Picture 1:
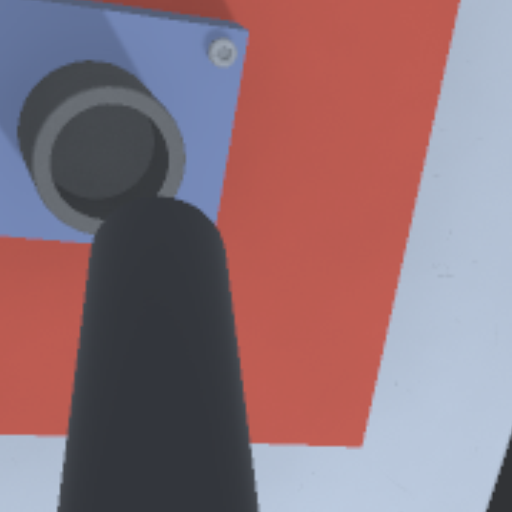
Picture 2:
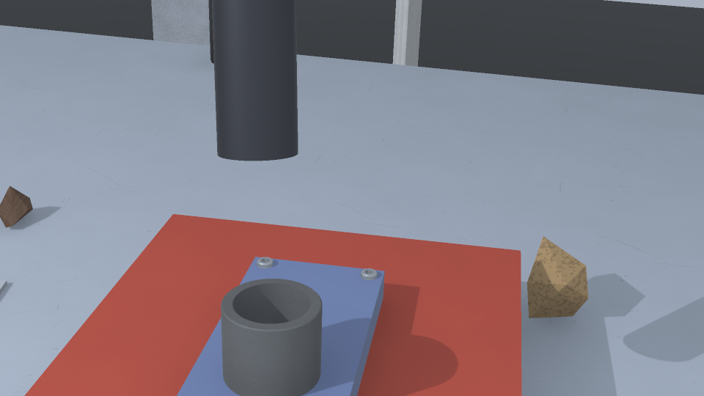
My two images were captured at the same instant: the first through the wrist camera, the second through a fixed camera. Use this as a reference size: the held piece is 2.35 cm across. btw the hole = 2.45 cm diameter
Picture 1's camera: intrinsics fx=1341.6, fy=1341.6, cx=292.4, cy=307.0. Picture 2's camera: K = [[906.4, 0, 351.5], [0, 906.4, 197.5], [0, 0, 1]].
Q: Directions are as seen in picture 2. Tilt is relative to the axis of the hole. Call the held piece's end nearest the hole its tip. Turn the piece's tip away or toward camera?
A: away
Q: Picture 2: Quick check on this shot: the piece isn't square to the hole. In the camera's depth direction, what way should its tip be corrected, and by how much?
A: Away from the camera, 12°
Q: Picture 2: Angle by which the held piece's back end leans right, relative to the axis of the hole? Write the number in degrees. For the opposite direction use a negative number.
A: -1
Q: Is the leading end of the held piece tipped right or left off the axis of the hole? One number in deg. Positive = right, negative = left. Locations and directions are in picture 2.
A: +1
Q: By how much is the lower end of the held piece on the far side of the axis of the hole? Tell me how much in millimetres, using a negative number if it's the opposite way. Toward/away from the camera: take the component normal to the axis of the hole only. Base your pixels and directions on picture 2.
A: +1
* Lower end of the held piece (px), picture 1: [158, 260]
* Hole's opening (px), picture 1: [110, 162]
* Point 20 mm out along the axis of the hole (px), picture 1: [127, 190]
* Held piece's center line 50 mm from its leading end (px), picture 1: [158, 393]
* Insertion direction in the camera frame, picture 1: [-0.29, -0.36, 0.89]
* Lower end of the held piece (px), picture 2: [258, 153]
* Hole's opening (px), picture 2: [271, 302]
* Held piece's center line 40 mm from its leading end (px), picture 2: [254, 13]
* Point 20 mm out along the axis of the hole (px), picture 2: [271, 246]
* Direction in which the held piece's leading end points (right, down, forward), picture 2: [0.00, 0.98, 0.22]
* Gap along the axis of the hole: 50 mm
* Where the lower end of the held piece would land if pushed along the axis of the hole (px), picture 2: [259, 302]
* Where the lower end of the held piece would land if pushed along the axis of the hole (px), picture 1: [109, 181]
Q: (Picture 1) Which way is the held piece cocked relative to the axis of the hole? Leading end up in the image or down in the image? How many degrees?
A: Up, 2°
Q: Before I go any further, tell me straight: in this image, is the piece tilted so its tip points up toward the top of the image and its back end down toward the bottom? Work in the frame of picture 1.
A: Yes
